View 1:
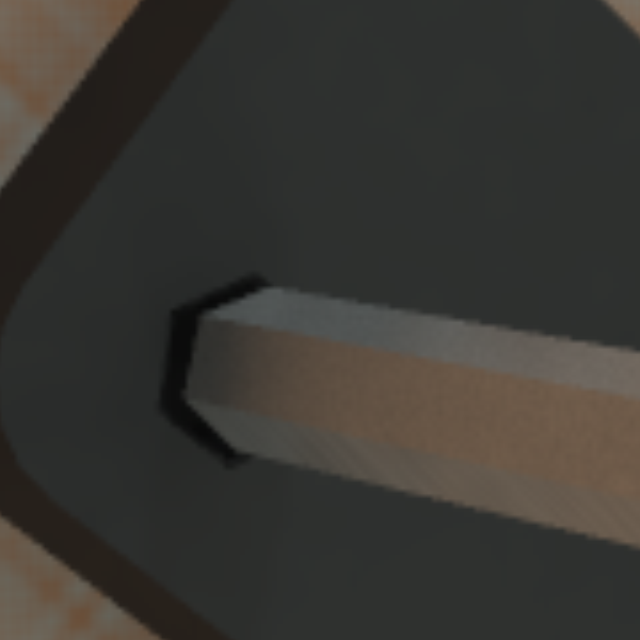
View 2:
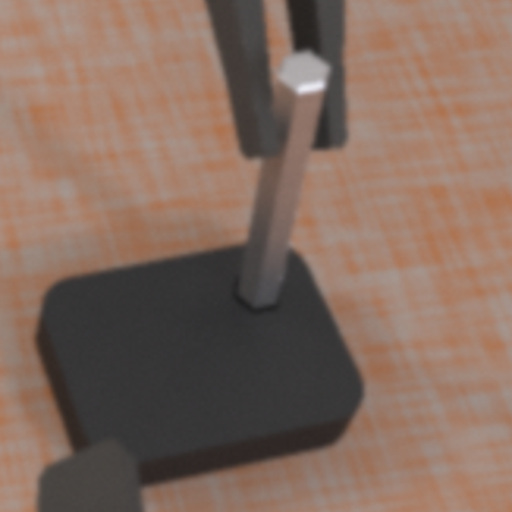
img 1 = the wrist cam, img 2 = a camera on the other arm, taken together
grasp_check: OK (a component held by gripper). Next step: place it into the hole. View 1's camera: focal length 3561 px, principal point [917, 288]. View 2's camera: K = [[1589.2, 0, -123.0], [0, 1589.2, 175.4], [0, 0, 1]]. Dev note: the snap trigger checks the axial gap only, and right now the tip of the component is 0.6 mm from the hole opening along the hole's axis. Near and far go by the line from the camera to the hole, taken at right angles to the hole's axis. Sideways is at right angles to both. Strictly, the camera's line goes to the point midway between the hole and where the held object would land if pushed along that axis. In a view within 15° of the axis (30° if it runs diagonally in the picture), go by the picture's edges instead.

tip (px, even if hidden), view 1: [247, 367]
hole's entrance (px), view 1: [242, 370]
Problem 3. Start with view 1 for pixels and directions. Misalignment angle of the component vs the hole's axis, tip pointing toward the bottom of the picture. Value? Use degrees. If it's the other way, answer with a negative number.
-4
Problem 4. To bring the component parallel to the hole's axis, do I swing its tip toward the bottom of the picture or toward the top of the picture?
down
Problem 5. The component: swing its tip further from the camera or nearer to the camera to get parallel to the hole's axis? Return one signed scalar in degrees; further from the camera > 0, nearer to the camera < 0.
6
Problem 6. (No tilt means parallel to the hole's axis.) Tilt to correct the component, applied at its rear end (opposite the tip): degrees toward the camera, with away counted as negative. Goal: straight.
6°
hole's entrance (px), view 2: [257, 291]
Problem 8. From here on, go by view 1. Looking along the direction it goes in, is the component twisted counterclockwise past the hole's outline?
No.
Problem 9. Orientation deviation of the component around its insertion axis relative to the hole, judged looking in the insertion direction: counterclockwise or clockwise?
clockwise
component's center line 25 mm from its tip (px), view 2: [272, 220]
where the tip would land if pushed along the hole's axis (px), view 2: [257, 292]
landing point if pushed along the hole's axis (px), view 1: [242, 367]
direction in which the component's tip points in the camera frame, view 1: [-0.68, -0.10, 0.72]
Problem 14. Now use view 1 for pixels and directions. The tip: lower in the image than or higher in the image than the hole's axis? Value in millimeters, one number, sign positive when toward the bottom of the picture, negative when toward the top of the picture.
-0.2
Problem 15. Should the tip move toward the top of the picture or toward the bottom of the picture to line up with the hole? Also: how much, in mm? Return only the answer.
0.2 mm down
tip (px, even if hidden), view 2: [258, 290]
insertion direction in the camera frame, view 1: [-0.61, -0.02, 0.79]
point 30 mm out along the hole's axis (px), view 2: [293, 202]
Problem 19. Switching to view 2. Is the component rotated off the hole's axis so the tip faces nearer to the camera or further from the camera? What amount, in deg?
5° further
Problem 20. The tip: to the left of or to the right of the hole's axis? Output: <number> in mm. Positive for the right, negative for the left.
0.2
